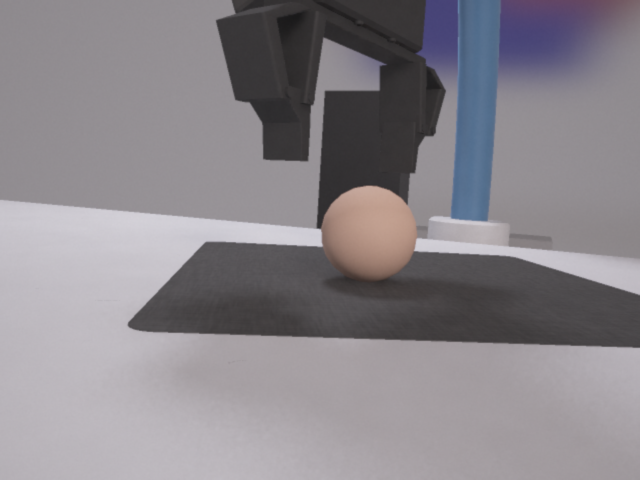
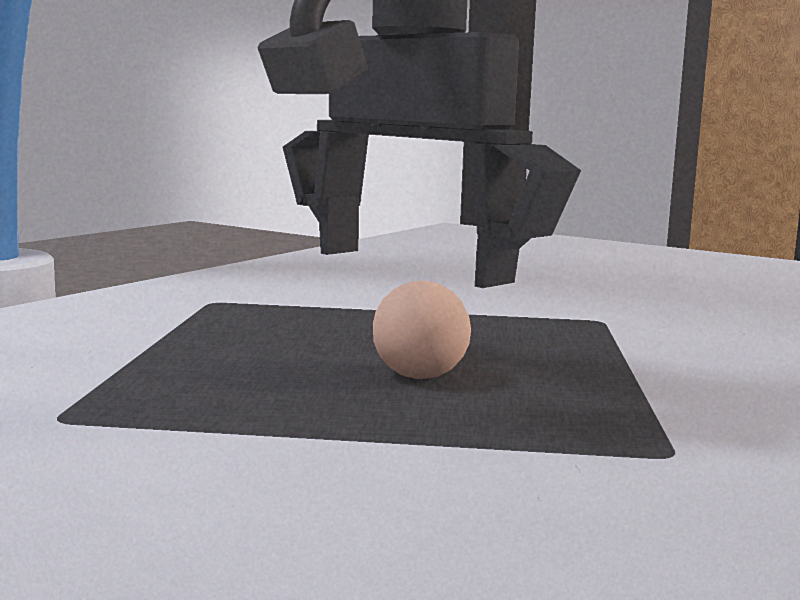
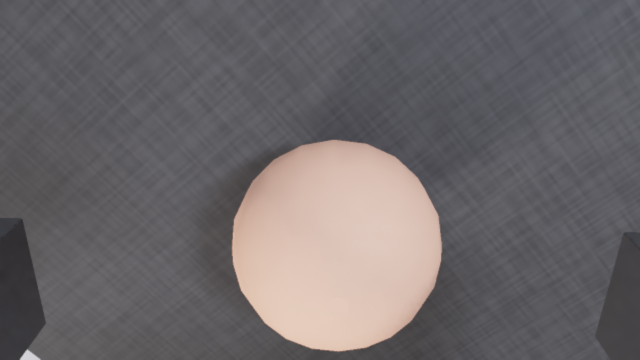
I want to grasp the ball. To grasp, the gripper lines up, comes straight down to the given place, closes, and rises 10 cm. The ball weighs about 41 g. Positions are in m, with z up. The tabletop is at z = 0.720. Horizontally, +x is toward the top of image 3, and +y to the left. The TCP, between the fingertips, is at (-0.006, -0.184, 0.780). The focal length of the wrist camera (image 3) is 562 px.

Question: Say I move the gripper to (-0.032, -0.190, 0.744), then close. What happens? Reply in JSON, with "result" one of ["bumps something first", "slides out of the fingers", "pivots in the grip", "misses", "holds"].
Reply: {"result": "holds"}

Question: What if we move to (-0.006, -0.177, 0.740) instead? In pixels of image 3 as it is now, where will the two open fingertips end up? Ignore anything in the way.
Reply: (83, 182) and (506, 192)

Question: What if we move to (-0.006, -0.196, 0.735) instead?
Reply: (167, 174) and (576, 183)
